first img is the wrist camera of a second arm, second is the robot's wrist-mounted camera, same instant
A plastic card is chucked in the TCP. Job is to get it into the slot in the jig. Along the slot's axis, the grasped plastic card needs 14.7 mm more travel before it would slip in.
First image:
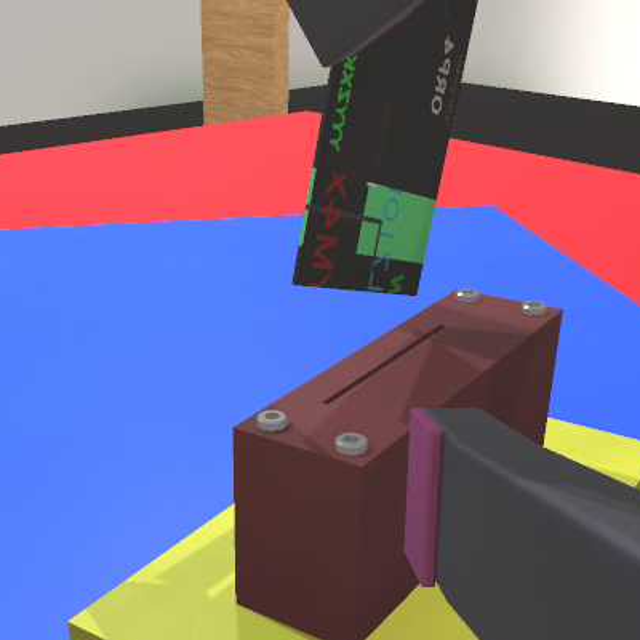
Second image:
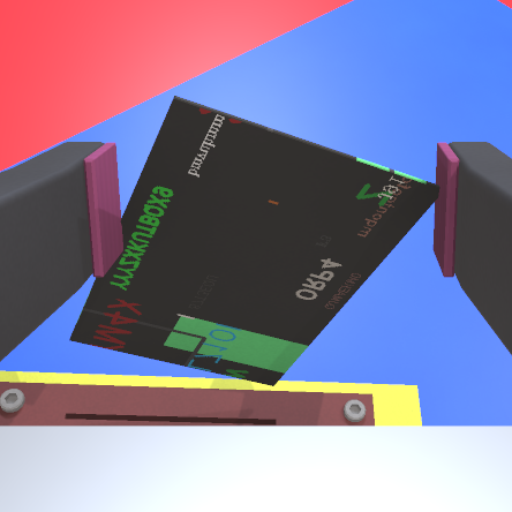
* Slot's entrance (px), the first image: (389, 361)
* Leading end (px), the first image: (360, 291)
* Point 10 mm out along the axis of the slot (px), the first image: (391, 318)
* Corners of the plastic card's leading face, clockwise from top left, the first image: (295, 285), (410, 295), (414, 296), (299, 285)
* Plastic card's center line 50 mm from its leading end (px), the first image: (406, 52)
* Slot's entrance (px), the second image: (172, 419)
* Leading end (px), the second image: (176, 363)
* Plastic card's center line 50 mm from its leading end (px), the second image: (246, 254)
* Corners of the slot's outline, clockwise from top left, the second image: (69, 413), (273, 419), (273, 424), (68, 418)
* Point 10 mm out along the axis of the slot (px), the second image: (171, 401)
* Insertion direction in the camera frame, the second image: [-0.13, 0.67, 0.73]
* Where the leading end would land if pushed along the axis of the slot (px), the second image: (176, 390)
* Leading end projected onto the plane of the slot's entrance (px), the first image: (357, 353)
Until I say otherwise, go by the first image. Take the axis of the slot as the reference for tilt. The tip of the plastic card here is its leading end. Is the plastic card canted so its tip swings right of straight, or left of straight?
Left
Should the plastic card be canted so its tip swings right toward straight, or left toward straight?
Right
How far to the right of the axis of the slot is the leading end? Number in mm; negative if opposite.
-7.2
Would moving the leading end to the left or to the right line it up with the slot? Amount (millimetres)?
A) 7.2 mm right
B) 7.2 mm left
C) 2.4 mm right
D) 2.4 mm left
A
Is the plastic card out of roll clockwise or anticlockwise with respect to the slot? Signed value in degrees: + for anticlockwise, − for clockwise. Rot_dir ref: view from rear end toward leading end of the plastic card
-2
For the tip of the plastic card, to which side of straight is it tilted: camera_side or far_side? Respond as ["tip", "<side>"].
["tip", "camera_side"]
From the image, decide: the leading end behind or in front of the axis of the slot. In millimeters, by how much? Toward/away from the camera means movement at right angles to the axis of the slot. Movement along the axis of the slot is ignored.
Behind, 4.1 mm
